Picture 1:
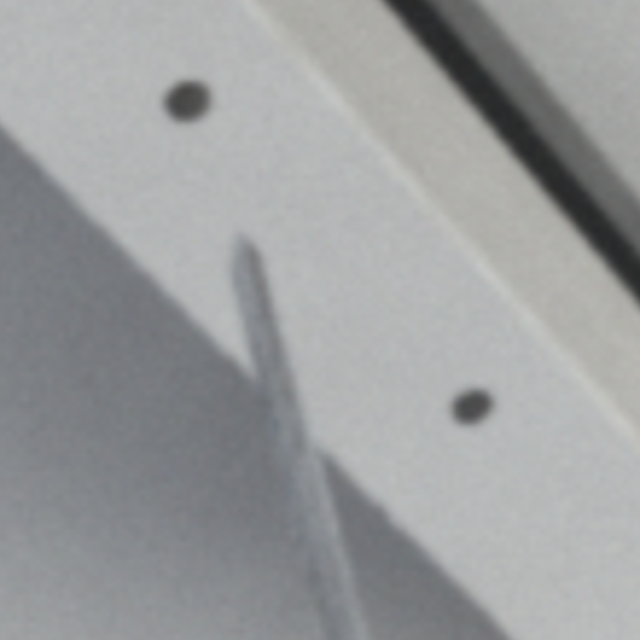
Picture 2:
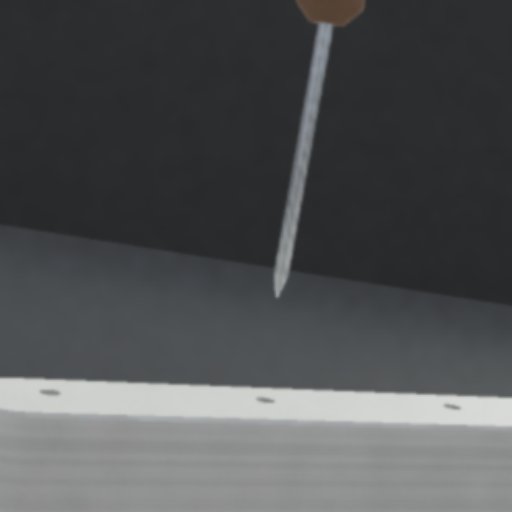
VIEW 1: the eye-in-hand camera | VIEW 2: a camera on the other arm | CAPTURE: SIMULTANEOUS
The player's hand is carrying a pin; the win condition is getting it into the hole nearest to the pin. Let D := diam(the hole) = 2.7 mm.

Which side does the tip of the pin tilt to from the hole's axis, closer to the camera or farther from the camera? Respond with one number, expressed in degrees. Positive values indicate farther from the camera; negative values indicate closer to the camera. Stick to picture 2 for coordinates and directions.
2

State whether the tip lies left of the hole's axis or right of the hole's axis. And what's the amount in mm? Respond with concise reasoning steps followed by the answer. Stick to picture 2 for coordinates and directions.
Tip at (277, 297), hole at (265, 400)
Gap along the axis ≈ 14.2 mm
Pushed straight in, it lands at (261, 398)
Its miss has a component of 4.6 px left
Scale that way ≈ 7.23 px/mm
Offset = 4.6 / 7.23 = 0.6 mm
So: 0.6 mm left
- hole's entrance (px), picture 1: (188, 102)
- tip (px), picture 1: (239, 232)
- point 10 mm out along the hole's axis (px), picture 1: (218, 200)
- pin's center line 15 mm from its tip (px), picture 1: (287, 419)
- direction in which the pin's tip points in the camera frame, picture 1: [-0.25, -0.50, 0.83]
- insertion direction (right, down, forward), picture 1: [-0.28, -0.47, 0.84]
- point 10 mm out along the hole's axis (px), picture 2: (276, 329)
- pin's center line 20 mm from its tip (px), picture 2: (304, 141)
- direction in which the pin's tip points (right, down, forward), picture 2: [-0.14, 0.92, 0.37]
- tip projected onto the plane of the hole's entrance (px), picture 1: (195, 90)

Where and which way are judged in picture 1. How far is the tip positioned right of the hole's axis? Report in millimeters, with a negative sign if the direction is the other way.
0.6

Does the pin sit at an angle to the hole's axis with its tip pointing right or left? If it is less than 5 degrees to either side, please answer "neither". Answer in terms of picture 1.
neither

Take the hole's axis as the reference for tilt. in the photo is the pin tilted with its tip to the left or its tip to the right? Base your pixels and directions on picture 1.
right
